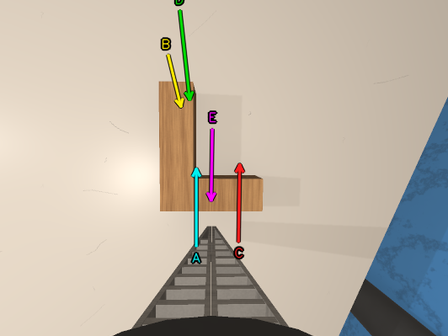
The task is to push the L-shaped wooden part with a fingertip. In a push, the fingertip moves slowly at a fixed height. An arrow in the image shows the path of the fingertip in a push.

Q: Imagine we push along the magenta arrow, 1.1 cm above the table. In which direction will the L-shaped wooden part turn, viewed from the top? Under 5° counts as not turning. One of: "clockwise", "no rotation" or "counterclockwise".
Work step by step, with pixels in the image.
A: The push goes from (212, 129) to (211, 200).
In the image, it goes mostly down.
The center of mass is at (196, 164).
The push's line passes right of the center of mass.
Pushing down, right of the center of mass, turns it clockwise.
Answer: clockwise
